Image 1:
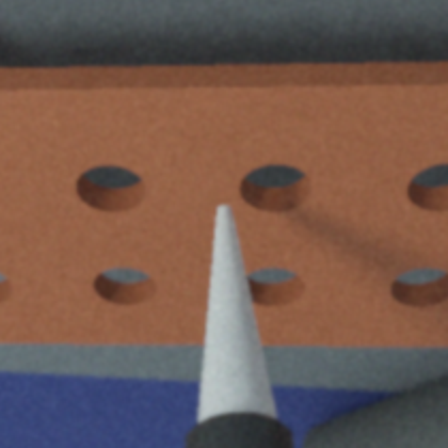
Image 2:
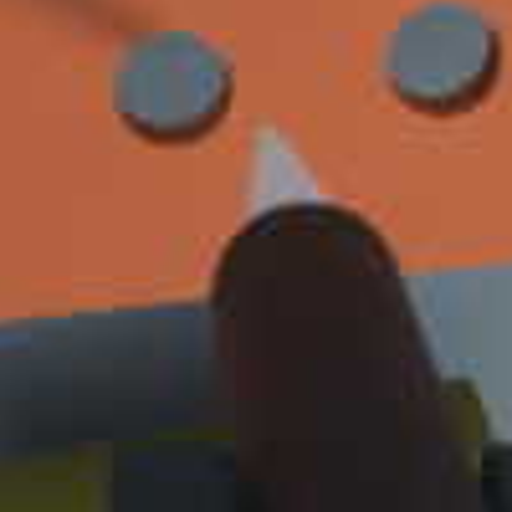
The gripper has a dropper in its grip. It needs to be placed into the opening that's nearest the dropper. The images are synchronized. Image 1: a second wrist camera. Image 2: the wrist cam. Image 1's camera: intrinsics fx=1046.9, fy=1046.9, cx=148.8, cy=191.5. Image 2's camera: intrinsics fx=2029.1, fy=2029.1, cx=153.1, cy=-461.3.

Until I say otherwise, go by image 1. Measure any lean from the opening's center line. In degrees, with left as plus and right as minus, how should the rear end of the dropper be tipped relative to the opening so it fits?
+3°

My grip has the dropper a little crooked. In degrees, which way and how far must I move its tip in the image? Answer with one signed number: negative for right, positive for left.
-3°

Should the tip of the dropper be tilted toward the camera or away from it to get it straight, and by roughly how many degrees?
Away from the camera, 5°

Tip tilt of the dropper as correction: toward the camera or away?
As correction, the tip should be tilted 5° away from the camera.

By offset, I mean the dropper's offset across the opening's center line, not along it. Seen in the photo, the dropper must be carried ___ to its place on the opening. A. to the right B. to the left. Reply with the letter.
A

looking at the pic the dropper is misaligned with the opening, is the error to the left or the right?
to the left

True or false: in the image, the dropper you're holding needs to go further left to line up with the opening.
False

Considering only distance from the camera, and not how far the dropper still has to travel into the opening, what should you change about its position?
Move it farther from the camera

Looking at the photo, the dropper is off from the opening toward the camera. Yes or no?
Yes

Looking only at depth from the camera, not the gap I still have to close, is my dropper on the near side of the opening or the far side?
It's on the near side.
